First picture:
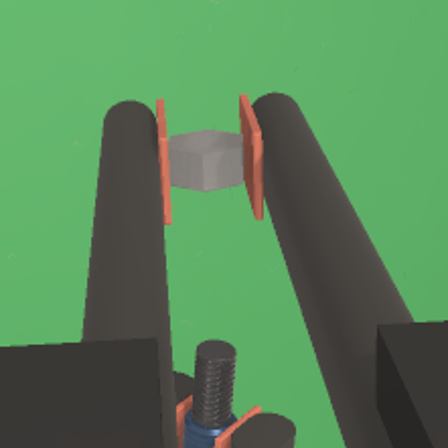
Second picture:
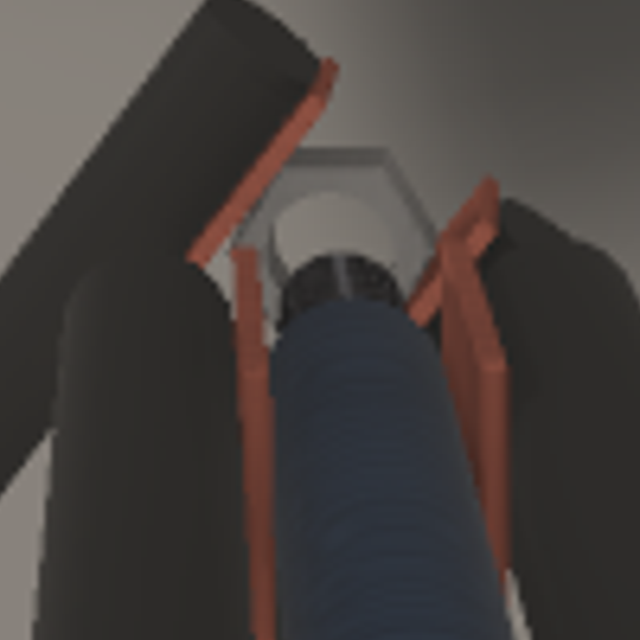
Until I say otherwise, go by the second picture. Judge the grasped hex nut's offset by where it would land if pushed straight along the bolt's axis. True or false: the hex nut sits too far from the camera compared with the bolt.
True
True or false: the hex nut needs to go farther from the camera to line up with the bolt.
False
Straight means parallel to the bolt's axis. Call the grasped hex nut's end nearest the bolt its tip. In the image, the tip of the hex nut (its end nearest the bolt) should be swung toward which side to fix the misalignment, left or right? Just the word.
right
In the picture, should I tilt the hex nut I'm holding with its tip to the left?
No
